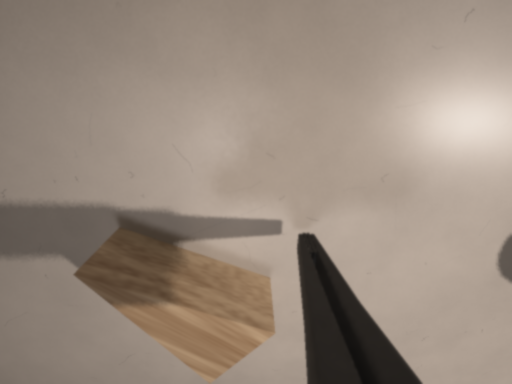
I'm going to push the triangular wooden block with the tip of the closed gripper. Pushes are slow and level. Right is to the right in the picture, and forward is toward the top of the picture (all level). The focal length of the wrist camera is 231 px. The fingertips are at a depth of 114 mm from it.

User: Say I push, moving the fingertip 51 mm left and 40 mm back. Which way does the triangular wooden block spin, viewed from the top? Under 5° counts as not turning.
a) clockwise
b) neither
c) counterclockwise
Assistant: a

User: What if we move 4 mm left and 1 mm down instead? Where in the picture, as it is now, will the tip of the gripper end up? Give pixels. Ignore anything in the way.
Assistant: (296, 238)

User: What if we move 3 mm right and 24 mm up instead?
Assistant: (325, 276)

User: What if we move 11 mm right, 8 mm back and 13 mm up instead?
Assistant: (332, 272)

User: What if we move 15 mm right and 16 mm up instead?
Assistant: (347, 262)
